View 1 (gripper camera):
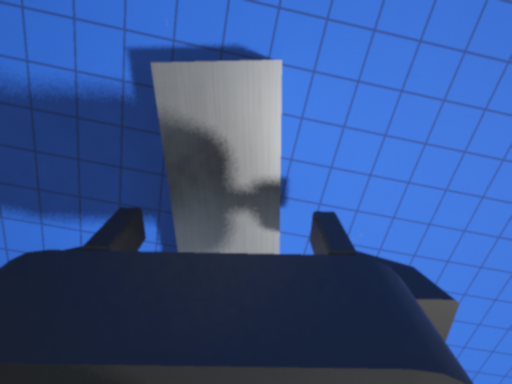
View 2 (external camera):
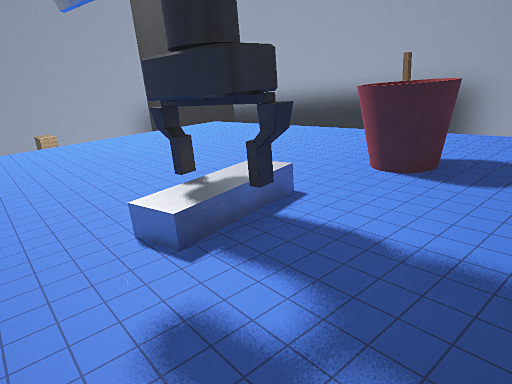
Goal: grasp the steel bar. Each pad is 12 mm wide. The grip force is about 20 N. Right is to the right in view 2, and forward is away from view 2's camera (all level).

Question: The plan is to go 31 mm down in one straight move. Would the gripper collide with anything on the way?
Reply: Yes.
